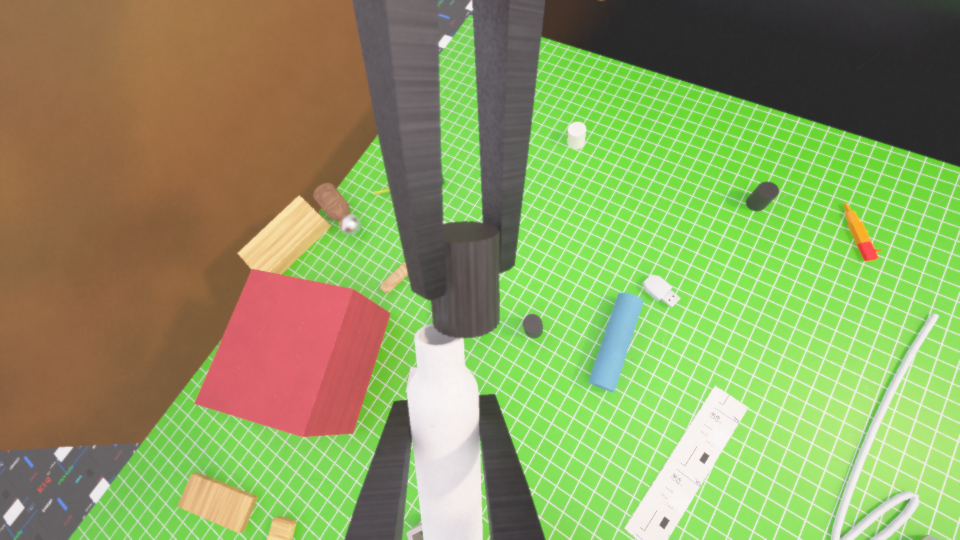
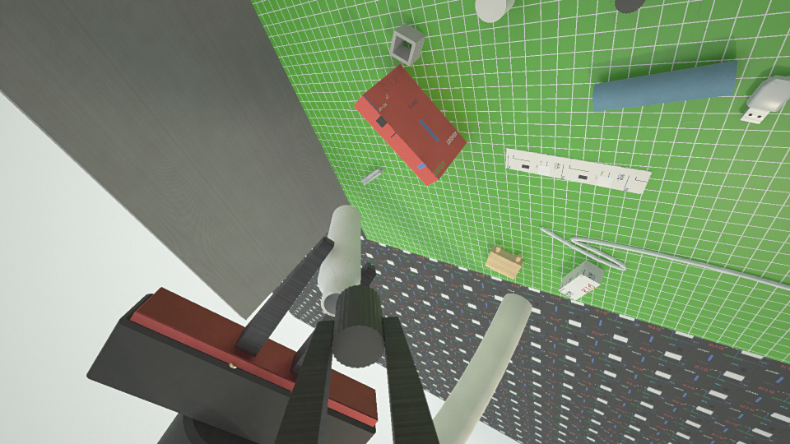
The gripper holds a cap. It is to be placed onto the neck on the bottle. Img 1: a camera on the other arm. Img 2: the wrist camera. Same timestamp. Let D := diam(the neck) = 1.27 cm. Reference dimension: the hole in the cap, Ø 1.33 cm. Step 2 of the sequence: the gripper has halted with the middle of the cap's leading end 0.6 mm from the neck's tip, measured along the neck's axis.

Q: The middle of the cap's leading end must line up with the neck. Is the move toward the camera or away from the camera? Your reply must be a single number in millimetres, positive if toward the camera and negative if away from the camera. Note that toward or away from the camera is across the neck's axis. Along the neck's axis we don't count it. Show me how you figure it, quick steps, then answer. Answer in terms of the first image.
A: The first image: leading end at [466, 320], neck at [438, 334]
The second image: leading end at [358, 304], neck at [336, 304]
Let g be the gap along the axis, d the offset away from the first image's camera, and s the offset to the right in the first image
s ≈ 7.5 mm
In the first image it looks 3.1 mm out along the axis: 0.86 g + 0.52 d - 0.02 s = 3.1
In the second image it looks -0.7 mm out along the axis: 0.57 g - 0.73 d + 0.37 s = -0.7
Solving: g = 0.6 mm, d = 5.2 mm
Final answer: 5.2

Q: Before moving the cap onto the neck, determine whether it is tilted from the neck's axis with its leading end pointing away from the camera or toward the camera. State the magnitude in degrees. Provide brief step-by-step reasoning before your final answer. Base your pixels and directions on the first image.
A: Leading end at [466, 320]
20 mm back along its center line: [463, 251]
If it were straight, that would be at [463, 251]
The difference has a component of 0.0 px away from the camera
At about 1.35 px/mm, that's 0.0 / 1.35 = 0.0 mm
Its rear end leans asin(0.0 / 20) = 0° that way
Final answer: 0°
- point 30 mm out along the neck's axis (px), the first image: [431, 223]
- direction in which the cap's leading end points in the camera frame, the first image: [0.02, 0.92, 0.38]
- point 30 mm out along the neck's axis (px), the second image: [330, 357]
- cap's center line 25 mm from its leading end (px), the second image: [358, 346]
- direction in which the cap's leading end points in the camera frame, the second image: [-0.09, -0.36, 0.93]
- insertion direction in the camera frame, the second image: [-0.09, -0.36, 0.93]
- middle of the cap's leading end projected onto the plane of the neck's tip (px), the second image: [358, 303]
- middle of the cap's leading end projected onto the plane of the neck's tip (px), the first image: [466, 322]
